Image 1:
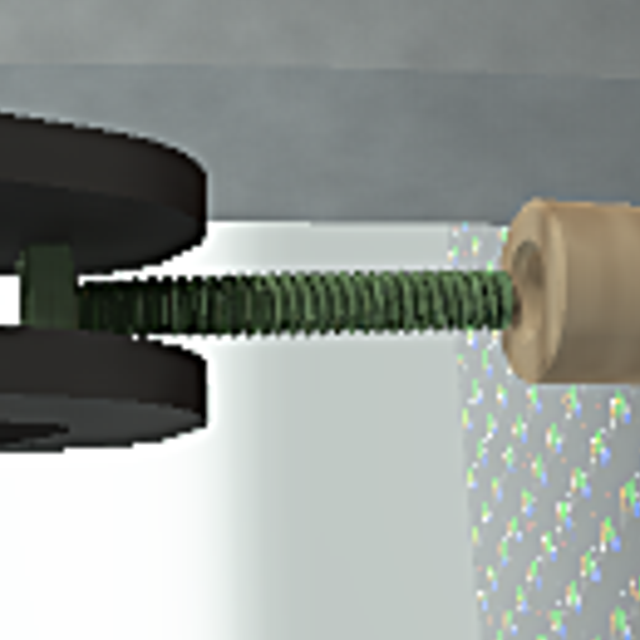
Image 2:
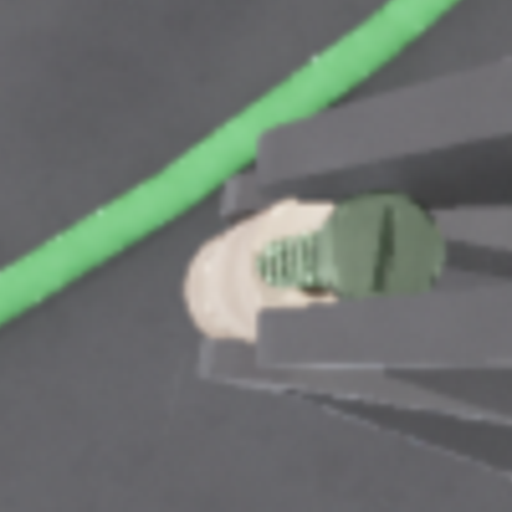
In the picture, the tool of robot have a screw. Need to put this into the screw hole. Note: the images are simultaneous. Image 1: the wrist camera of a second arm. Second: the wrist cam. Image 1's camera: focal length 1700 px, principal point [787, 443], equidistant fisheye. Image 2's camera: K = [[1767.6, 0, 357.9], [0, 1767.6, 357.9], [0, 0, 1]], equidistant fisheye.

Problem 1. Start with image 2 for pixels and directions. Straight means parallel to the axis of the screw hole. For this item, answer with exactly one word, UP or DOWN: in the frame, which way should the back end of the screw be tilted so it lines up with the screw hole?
UP
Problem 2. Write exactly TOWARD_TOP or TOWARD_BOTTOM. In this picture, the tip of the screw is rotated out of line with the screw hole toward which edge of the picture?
TOWARD_TOP
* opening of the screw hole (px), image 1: [525, 291]
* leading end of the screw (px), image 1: [504, 300]
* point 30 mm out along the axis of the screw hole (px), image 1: [28, 276]
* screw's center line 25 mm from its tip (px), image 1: [105, 308]
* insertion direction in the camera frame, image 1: [0.87, 0.00, 0.49]
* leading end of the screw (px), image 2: [280, 263]
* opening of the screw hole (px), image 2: [318, 266]
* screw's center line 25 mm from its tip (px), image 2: [364, 253]
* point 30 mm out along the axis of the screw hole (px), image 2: [430, 230]
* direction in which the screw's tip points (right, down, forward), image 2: [-0.26, -0.03, 0.97]
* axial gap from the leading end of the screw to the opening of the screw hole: 0.2 mm
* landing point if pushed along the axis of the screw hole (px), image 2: [279, 263]
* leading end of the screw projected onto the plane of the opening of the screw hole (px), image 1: [508, 300]
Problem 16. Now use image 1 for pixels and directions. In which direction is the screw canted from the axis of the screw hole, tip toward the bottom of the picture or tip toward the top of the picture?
up
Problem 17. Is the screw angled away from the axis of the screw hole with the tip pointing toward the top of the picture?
yes
